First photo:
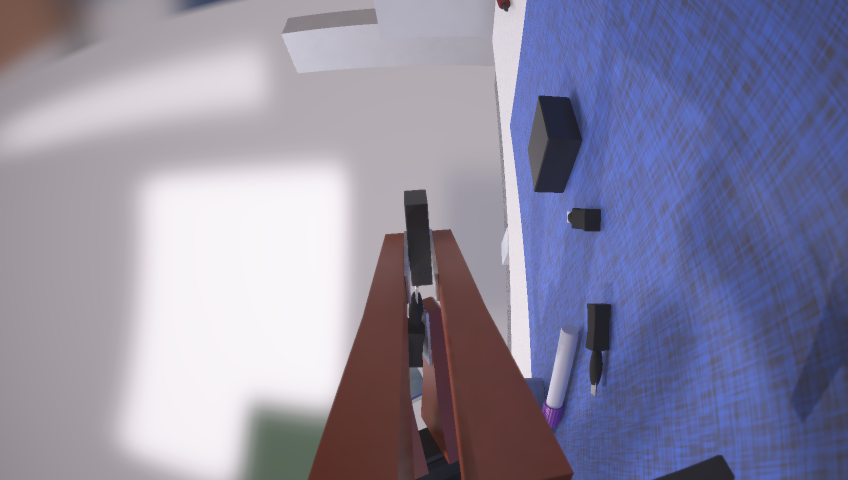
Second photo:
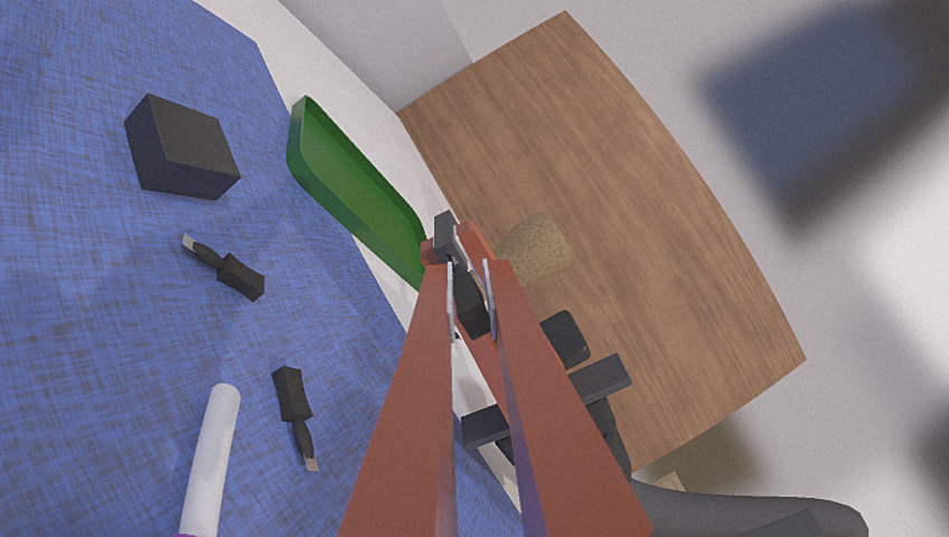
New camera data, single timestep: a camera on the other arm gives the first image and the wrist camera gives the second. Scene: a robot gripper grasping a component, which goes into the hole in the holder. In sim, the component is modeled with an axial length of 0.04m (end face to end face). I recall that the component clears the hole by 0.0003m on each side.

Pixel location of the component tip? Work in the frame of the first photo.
[416, 283]
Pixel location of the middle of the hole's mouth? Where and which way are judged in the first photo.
[421, 276]
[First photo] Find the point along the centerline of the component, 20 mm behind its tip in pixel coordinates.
[415, 324]
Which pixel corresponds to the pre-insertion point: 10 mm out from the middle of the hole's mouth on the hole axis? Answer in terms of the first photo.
[423, 297]
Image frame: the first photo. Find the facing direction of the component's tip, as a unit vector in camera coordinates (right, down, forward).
[0.05, -0.89, -0.46]
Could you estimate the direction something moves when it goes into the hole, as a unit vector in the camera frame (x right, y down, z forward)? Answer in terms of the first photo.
[-0.06, -0.88, -0.46]
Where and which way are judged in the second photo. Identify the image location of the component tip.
[456, 261]
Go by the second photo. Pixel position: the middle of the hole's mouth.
[451, 260]
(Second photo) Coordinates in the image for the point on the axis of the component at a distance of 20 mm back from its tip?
[465, 288]
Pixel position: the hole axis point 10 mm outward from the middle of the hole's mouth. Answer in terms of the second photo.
[452, 274]
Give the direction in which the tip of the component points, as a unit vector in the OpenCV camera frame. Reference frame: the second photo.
[-0.18, -0.44, 0.88]
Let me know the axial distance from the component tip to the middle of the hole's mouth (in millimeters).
3.7 mm
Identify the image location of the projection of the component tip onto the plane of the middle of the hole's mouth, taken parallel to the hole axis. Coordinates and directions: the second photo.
[455, 257]
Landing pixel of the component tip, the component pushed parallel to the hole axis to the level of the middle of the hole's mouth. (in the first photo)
[416, 275]
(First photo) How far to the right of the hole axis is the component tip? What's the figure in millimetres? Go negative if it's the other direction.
-1.9
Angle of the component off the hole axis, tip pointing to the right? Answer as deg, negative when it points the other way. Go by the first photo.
6
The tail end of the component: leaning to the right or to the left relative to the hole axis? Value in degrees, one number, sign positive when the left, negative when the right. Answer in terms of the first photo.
6
